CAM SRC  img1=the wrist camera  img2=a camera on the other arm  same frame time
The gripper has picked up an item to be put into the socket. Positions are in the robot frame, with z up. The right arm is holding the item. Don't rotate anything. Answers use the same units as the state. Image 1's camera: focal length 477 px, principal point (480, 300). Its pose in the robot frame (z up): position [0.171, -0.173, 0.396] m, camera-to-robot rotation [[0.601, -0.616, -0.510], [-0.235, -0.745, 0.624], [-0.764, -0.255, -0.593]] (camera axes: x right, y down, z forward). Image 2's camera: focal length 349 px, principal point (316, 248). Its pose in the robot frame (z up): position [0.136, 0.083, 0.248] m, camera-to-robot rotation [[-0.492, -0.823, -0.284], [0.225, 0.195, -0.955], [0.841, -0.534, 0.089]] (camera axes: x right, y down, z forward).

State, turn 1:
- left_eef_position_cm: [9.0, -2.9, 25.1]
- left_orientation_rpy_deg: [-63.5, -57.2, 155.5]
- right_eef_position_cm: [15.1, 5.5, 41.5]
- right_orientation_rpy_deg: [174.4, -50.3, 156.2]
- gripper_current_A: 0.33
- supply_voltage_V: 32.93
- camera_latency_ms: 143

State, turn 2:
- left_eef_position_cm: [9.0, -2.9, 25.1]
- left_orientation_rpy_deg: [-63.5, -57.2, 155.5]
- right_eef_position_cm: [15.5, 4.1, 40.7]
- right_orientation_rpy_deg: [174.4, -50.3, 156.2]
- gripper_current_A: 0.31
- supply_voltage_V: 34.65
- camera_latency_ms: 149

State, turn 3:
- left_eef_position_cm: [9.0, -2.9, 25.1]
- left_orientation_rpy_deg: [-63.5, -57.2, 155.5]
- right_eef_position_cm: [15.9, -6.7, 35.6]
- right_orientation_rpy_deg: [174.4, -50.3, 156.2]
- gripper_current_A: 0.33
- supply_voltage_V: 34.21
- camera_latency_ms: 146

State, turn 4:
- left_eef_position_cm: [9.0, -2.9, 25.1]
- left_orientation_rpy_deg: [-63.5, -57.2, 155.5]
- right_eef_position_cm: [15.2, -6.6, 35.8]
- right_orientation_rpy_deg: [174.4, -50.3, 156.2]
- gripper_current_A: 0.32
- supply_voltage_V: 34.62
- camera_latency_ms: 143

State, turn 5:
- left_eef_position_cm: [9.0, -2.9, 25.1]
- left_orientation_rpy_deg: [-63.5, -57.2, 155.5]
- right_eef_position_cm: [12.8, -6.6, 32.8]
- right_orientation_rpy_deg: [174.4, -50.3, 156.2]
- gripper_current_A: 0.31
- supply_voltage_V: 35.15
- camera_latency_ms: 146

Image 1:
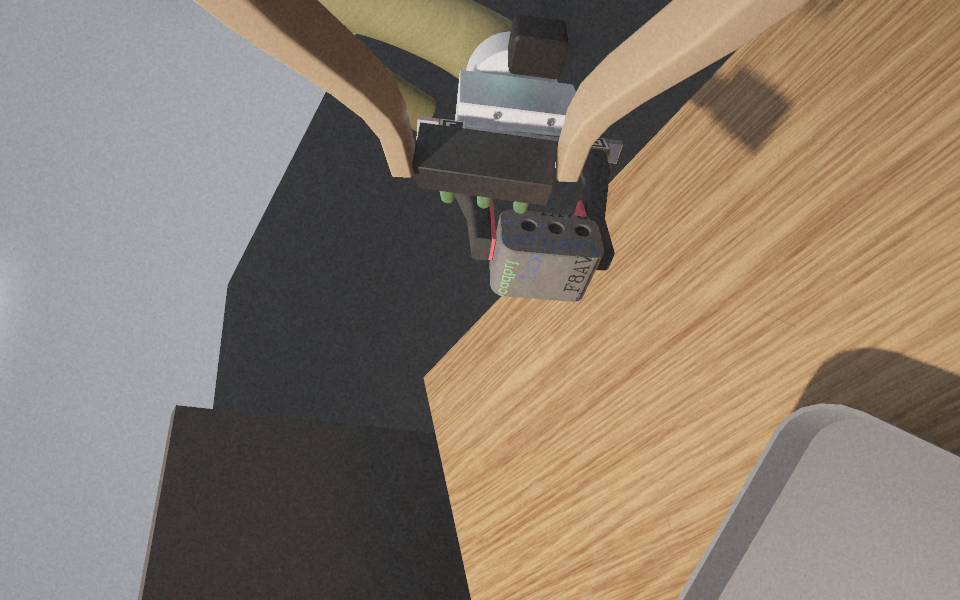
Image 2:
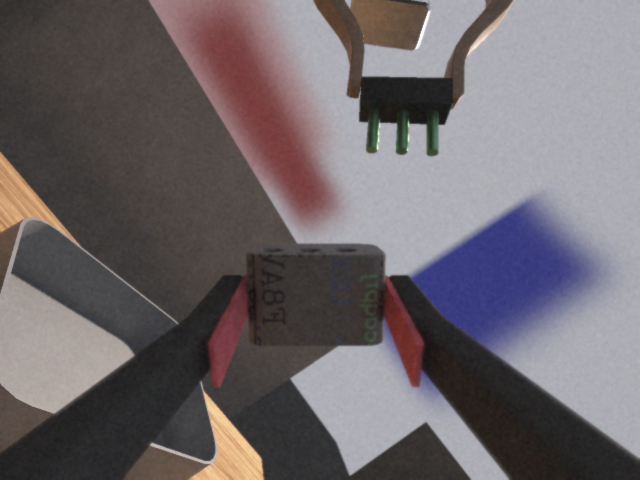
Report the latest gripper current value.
0.31 A

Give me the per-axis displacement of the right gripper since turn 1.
[-2.3, -12.1, -8.7]

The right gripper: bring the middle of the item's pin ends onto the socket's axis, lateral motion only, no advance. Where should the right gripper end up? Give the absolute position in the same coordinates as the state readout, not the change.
[15.1, -4.5, 29.2]
